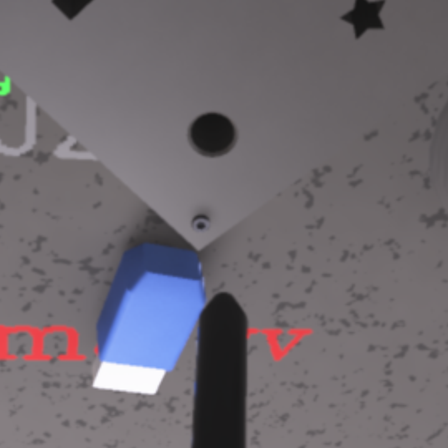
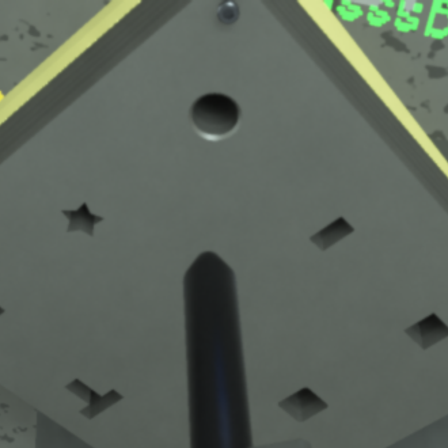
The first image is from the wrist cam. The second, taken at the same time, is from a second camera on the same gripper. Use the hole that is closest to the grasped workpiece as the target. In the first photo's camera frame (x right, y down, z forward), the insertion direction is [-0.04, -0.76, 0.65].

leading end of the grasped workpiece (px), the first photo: [223, 300]
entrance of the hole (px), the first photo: [212, 134]
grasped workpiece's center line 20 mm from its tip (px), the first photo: [220, 385]
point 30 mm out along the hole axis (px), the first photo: [216, 225]
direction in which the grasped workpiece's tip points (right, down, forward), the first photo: [0.02, -0.77, 0.63]
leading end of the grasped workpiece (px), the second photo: [208, 261]
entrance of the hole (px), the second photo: [215, 116]
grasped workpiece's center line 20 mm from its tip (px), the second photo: [214, 345]
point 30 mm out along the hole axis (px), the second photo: [214, 210]
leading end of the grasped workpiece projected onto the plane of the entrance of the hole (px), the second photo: [210, 104]
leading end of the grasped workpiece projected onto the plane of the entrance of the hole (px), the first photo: [216, 146]
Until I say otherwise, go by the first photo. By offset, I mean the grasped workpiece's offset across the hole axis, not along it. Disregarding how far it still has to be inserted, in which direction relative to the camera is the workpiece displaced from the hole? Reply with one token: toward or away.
away
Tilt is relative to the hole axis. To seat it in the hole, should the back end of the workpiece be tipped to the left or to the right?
right
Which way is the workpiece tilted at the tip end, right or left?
Right
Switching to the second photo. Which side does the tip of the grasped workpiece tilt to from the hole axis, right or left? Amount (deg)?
3 degrees left
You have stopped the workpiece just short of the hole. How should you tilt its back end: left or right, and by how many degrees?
Left, 3°
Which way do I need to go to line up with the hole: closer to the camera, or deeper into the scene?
Deeper into the scene.
